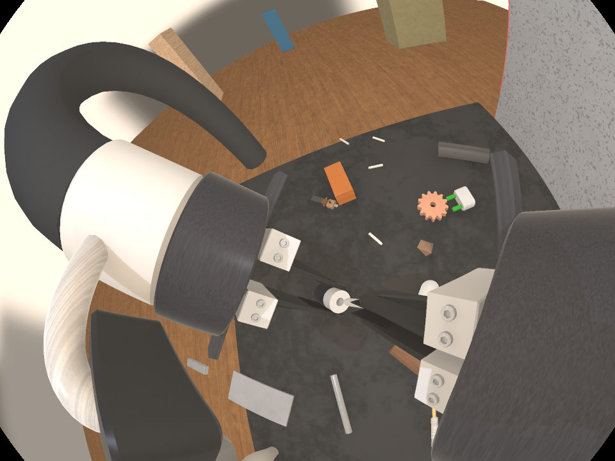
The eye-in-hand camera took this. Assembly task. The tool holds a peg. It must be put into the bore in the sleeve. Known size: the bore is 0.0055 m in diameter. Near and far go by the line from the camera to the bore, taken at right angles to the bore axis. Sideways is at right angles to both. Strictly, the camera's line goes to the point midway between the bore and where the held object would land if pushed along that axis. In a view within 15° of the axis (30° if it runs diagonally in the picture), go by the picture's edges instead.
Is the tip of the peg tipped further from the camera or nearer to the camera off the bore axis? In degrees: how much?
Hard to tell from this view: probably between 12 deg nearer and 17 deg further. I'd look again from closer, or from another side.

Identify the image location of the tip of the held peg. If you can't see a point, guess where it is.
(345, 301)

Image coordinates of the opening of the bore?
(340, 301)

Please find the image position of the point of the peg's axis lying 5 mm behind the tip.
(349, 302)

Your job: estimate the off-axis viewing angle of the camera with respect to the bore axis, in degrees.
34 deg

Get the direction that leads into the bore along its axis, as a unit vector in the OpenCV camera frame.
[-0.37, 0.01, 0.93]

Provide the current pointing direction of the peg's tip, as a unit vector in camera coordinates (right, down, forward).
[-0.35, 0.22, 0.91]

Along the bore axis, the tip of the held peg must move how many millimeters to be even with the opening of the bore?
6 mm

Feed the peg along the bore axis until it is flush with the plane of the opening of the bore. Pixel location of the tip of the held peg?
(340, 299)
